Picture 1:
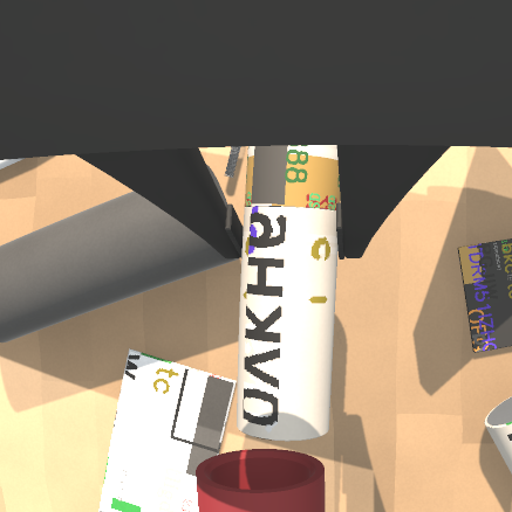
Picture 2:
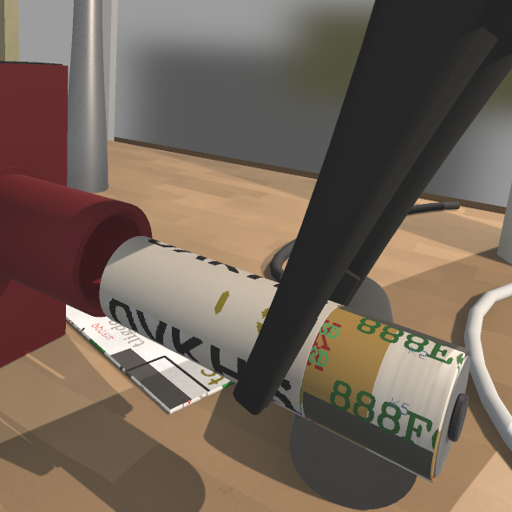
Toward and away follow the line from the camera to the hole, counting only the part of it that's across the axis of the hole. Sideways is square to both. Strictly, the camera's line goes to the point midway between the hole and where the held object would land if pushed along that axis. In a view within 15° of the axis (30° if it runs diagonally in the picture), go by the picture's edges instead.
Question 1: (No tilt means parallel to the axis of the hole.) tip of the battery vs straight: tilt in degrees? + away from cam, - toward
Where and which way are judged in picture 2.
+3°
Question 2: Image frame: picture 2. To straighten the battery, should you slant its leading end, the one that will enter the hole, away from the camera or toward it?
toward
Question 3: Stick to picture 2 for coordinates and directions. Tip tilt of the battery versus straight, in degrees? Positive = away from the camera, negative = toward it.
+3°
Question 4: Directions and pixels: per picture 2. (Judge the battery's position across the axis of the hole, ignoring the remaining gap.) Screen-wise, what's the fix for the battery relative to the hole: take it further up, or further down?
Take it further up on the screen.
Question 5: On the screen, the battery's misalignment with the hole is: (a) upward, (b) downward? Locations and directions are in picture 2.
(b) downward
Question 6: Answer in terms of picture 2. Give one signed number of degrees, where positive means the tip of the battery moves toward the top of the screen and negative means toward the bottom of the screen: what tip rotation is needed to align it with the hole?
-2
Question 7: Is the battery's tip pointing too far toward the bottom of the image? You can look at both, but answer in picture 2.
No
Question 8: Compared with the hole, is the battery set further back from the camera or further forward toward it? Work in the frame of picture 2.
Further forward
